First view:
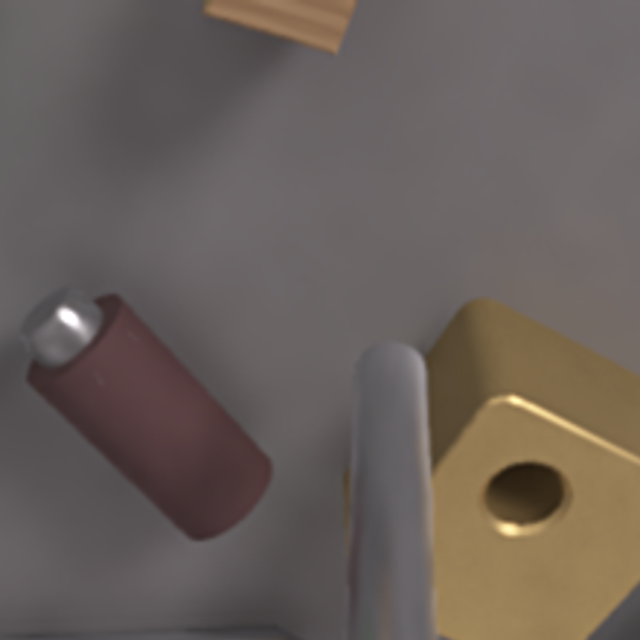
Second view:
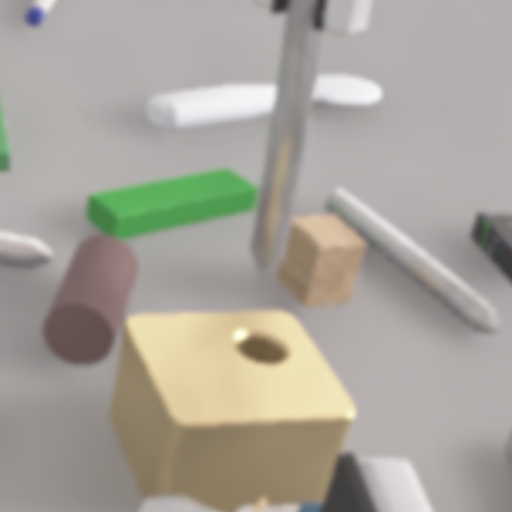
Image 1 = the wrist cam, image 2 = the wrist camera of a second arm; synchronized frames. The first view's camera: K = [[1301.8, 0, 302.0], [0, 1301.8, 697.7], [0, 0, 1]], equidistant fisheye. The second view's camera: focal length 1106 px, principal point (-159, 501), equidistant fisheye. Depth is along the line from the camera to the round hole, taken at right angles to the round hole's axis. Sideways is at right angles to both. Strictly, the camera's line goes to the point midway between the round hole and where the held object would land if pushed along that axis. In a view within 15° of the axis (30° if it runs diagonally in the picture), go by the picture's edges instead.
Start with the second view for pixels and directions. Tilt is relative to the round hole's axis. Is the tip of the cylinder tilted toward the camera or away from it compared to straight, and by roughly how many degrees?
Toward the camera, 3°
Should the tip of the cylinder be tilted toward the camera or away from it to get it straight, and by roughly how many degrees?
Away from the camera, 3°
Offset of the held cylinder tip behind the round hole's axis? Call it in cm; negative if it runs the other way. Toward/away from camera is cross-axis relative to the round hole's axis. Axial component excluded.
3.3
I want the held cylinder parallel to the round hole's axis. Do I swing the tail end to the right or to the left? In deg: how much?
Right, 2 degrees
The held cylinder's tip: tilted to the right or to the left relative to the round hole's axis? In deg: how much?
Right, 2 degrees
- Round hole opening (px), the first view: (525, 499)
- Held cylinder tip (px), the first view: (389, 350)
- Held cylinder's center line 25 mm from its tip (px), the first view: (390, 461)
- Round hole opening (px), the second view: (261, 347)
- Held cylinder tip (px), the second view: (263, 270)
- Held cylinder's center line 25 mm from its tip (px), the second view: (280, 179)
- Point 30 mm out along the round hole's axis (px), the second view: (289, 231)
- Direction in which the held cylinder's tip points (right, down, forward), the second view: [0.02, 0.77, 0.64]
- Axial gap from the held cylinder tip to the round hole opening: 0.1 cm
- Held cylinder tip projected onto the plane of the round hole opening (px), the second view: (262, 274)
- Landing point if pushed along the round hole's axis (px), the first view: (389, 345)
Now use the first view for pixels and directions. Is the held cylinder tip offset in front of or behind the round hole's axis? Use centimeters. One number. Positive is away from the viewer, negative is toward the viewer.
-3.0
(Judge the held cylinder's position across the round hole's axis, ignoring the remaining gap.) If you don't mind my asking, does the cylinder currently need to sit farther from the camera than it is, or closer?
farther
